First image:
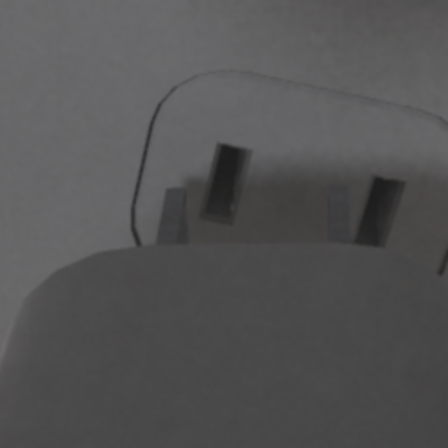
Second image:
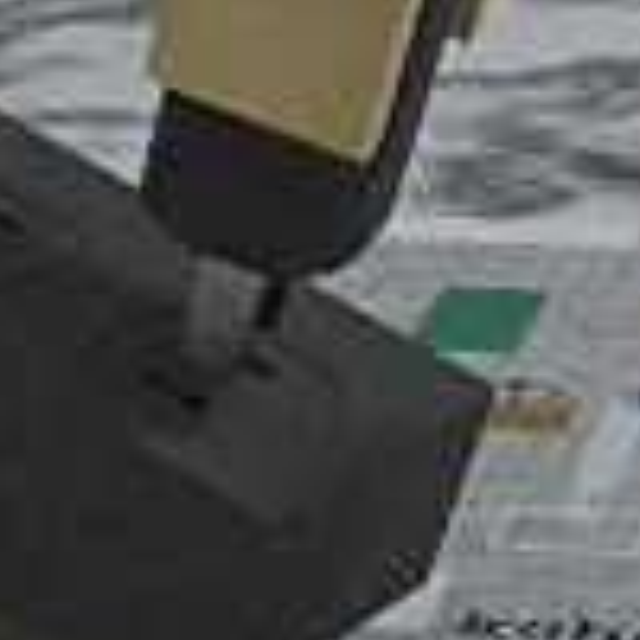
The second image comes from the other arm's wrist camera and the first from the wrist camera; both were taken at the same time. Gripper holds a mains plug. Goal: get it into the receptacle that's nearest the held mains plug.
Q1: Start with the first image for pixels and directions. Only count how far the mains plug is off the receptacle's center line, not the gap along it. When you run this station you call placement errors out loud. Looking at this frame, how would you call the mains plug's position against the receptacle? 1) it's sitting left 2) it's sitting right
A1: 1
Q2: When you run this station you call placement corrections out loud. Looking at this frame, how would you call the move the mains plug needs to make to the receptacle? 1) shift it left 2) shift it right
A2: 2
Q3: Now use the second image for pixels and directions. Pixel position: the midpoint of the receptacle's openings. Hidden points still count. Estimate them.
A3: [209, 374]
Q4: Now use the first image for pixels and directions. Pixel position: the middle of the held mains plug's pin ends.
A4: [258, 216]
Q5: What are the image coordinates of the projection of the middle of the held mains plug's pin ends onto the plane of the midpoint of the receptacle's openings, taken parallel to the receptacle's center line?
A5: [260, 197]
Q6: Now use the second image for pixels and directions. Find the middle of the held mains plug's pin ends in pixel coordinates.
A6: [229, 343]
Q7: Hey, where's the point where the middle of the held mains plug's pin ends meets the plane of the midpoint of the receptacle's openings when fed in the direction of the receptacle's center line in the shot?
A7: [222, 363]
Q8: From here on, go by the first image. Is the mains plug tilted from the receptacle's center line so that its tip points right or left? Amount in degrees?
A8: Left, 1°
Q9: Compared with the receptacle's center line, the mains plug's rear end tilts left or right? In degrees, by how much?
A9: Right, 1°
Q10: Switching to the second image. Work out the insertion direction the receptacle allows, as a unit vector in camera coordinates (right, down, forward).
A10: [-0.27, 0.79, 0.54]
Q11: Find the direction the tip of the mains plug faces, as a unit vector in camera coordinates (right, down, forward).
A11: [-0.25, 0.79, 0.56]
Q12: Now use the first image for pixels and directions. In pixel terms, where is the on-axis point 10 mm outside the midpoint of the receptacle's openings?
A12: [296, 284]
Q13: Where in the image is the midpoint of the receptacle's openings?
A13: [301, 200]
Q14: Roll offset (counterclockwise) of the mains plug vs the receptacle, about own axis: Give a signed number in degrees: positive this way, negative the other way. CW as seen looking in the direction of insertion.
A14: 14
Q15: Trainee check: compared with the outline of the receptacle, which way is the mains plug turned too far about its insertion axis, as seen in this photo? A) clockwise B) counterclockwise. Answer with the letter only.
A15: B
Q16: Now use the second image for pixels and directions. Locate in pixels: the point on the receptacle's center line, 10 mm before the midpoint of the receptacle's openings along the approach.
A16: [235, 289]
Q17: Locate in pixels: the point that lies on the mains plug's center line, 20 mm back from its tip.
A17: [277, 169]
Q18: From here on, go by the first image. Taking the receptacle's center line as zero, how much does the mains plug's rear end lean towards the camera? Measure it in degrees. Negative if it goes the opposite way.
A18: -1
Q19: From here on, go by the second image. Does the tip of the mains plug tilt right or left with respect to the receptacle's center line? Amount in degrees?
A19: Right, 1°
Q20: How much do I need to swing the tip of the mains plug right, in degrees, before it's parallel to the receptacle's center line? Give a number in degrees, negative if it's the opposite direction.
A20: -1
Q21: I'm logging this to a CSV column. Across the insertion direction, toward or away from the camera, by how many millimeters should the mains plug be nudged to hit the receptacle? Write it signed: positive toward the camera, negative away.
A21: 3.2
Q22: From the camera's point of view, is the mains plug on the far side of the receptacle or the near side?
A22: The far side
